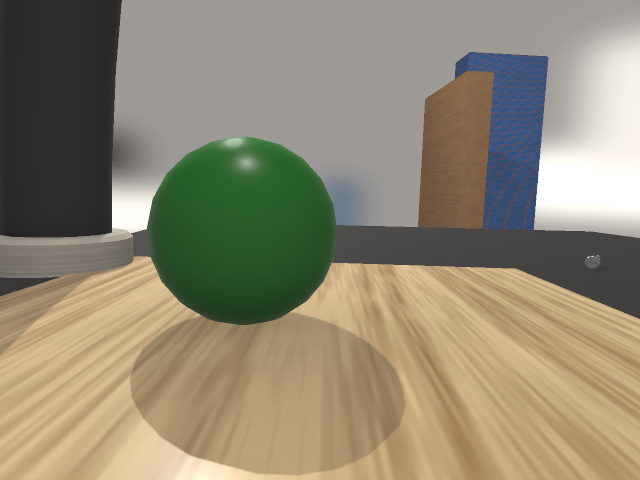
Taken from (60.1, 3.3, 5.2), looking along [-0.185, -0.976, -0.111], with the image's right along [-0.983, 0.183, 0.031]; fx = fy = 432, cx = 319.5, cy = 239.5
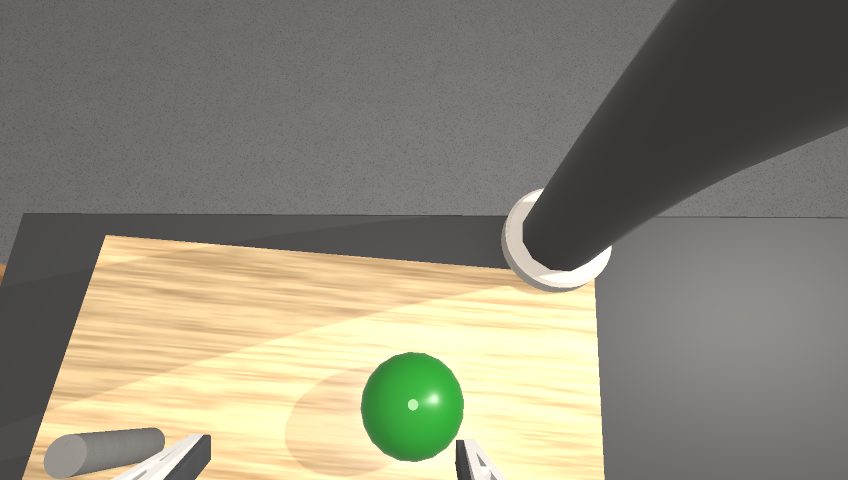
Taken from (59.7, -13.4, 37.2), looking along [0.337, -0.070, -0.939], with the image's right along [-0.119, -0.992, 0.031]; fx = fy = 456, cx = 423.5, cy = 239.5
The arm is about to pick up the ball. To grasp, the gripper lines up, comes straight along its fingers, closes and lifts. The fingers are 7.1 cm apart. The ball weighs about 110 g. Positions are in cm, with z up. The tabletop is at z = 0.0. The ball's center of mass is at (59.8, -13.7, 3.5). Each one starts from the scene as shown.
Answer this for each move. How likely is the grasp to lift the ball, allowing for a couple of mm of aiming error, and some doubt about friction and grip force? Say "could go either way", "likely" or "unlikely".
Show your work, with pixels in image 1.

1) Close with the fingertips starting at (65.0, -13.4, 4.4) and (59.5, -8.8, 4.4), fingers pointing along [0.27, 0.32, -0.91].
Open fingertips: (100, 206) and (259, 217)
Their height above the table: 4.4 cm
Way in: clear.
The fingers overlap it by 2.4 cm from their tips.
They meet a corner or a slope.
That's too steep for friction to hold.
Answer: unlikely

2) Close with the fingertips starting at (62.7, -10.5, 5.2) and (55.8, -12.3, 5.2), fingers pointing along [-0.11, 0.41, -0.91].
Open fingertips: (151, 185) and (356, 191)
Their height above the table: 5.2 cm
Way in: clear.
The fingers overlap it by 2.1 cm from their tips.
They meet a corner or a slope.
That's too steep for friction to hold.
Answer: unlikely
